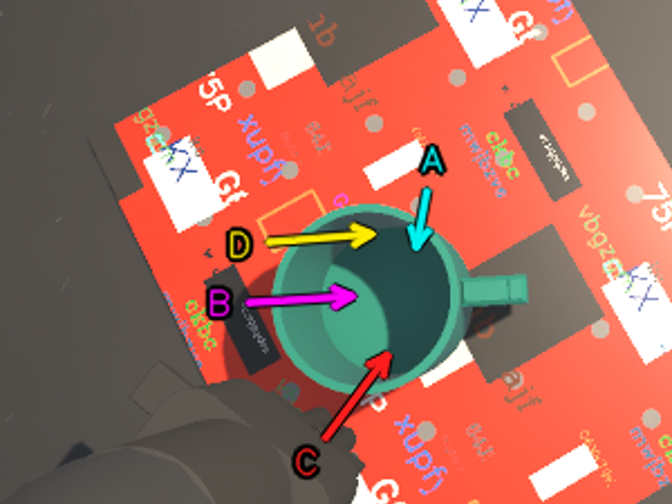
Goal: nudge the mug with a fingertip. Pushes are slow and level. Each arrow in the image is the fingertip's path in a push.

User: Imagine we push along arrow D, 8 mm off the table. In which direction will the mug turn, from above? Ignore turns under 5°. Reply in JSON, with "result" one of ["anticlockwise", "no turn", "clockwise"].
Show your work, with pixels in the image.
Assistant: The push goes from (269, 242) to (371, 234).
In the image, it goes mostly right.
The center of mass is at (396, 298). Projected to the push's height, it's at (404, 298).
The push's line passes above the center of mass.
Pushing right, above the center of mass, turns it clockwise.
Answer: {"result": "clockwise"}
